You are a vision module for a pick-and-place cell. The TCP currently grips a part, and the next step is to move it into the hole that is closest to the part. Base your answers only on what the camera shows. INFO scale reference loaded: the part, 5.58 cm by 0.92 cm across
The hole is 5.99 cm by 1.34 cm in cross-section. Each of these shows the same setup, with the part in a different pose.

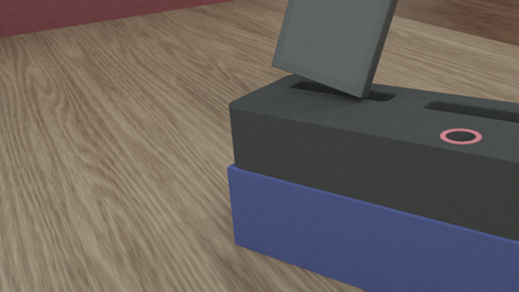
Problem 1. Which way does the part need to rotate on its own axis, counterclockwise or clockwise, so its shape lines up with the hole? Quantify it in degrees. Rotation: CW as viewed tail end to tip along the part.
3° clockwise
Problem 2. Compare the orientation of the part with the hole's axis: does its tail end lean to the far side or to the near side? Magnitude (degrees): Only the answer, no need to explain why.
9° to the far side

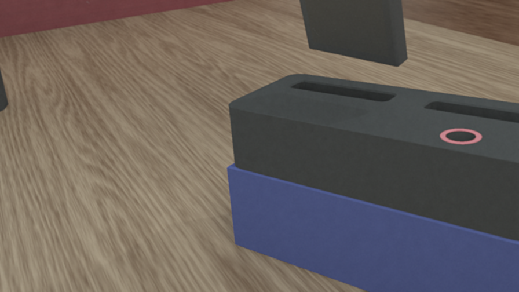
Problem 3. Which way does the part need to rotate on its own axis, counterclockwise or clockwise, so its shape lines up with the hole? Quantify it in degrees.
7° counterclockwise
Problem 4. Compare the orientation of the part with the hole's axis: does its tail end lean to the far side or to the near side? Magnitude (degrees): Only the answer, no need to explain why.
13° to the near side

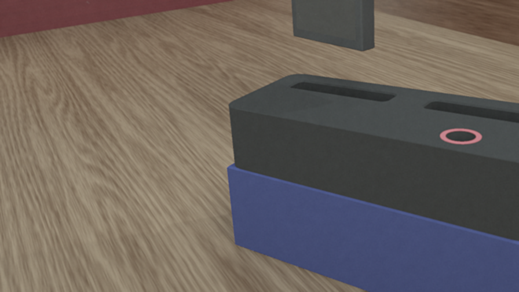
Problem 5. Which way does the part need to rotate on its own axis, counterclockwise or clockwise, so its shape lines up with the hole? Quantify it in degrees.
16° counterclockwise
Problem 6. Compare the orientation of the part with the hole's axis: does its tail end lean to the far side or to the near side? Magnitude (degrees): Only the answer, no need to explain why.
0°
